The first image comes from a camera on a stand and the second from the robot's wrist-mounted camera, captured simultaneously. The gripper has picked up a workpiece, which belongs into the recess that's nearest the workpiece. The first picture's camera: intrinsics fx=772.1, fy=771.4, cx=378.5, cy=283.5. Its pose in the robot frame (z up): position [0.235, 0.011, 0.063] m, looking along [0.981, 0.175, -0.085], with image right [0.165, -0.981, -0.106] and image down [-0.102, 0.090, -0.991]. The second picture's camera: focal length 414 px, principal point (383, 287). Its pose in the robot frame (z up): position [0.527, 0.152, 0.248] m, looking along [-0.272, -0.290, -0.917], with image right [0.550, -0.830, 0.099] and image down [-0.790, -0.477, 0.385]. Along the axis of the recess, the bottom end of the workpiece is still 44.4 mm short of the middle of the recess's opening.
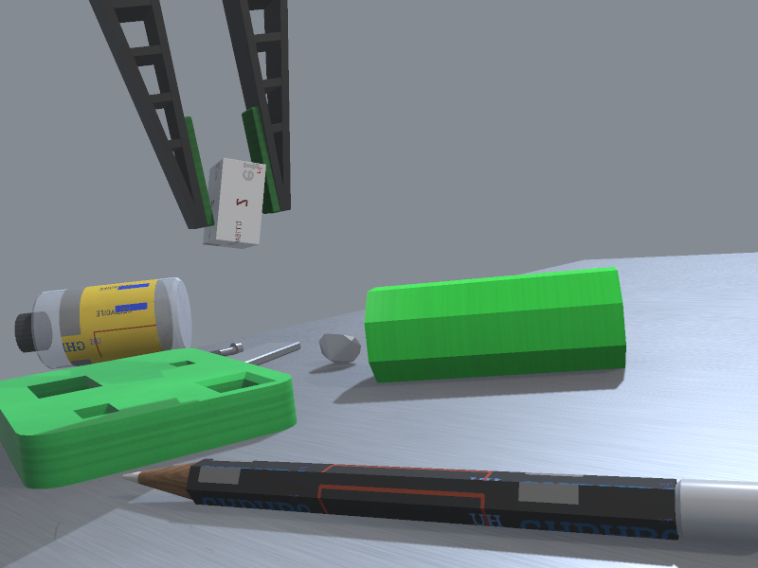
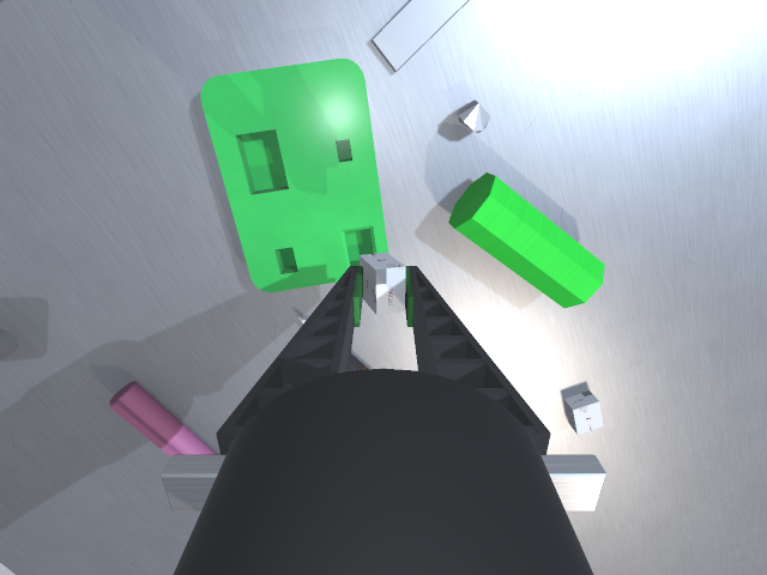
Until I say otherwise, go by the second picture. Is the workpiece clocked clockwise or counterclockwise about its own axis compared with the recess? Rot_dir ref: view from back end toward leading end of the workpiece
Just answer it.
Clockwise
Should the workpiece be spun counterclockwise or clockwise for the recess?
Counterclockwise
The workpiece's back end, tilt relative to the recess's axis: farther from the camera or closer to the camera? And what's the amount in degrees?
Closer, 1°
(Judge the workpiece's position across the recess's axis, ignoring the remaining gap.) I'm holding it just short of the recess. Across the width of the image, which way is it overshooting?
To the right.
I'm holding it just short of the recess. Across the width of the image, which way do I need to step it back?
To the left.
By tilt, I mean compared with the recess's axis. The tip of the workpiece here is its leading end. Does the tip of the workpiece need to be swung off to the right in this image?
Yes.
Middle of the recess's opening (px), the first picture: (234, 381)
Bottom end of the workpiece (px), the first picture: (230, 244)
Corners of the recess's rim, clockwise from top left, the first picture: (201, 381), (243, 373), (268, 381), (224, 390)
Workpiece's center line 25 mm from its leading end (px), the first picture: (237, 168)
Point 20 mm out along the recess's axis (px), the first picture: (226, 321)
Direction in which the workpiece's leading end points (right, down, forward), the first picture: [-0.08, 1.00, -0.06]
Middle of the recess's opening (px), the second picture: (360, 249)
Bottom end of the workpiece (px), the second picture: (373, 274)
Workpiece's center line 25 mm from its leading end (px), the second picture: (390, 290)
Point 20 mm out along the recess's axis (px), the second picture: (361, 260)
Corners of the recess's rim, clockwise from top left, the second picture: (344, 233), (370, 229), (375, 264), (350, 268)
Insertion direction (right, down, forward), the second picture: [-0.10, -0.39, 0.92]
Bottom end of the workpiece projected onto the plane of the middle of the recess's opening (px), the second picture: (367, 247)
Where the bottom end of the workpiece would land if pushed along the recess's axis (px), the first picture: (246, 378)
